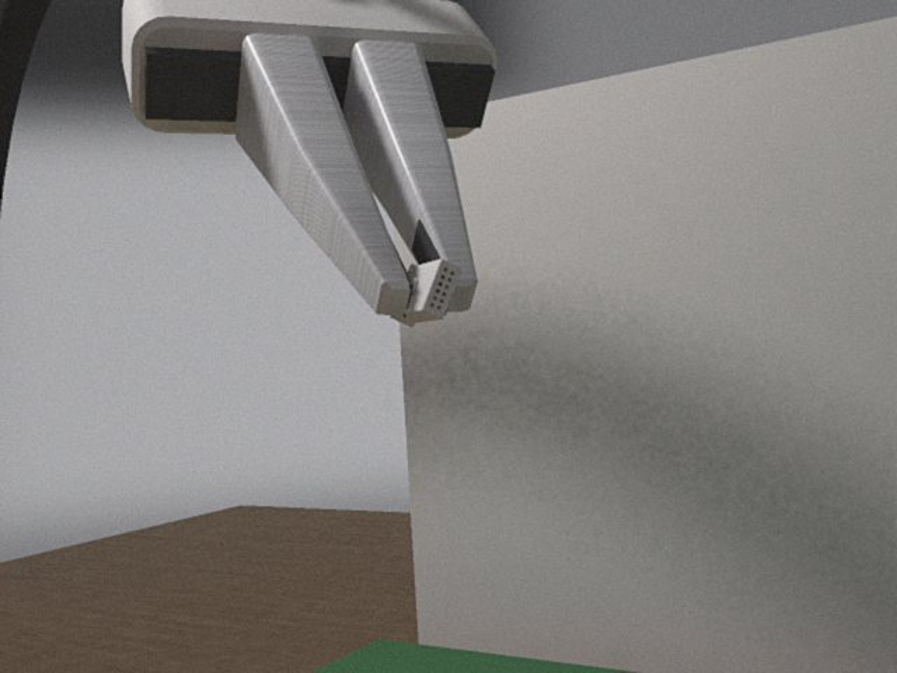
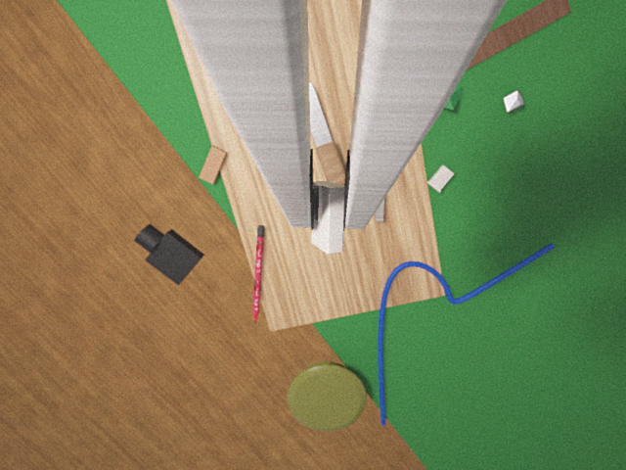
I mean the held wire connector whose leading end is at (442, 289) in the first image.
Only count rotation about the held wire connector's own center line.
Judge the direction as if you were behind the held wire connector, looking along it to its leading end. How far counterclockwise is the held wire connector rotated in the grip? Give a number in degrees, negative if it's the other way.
26

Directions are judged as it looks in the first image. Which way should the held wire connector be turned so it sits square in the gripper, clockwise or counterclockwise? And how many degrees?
counterclockwise, 26°
